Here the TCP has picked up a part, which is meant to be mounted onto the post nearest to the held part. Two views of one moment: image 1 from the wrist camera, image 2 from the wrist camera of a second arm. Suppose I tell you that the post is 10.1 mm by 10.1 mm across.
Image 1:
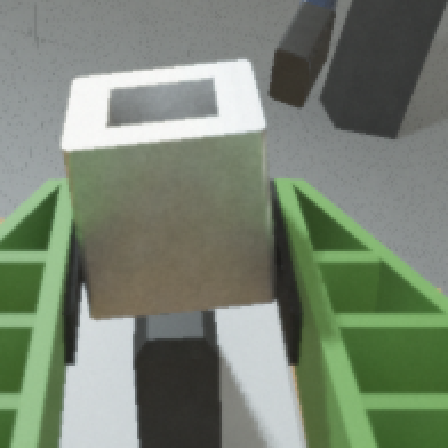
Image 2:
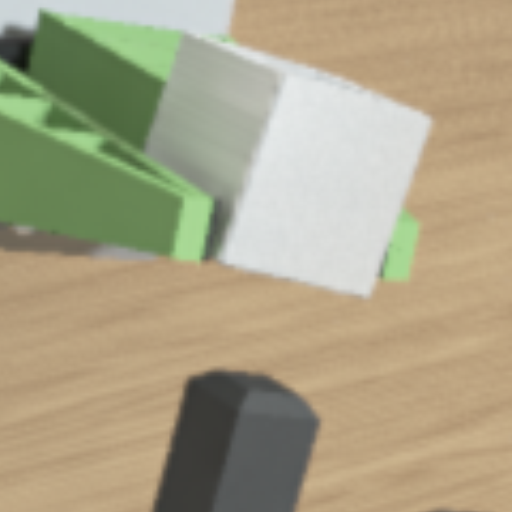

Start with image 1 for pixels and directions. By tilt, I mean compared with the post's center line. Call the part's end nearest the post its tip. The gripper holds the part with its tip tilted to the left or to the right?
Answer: The tip is tilted to the right.

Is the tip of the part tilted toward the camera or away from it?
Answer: toward

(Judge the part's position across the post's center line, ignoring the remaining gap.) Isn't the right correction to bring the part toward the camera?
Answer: No

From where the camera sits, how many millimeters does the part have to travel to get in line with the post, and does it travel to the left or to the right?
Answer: 1 mm, to the left
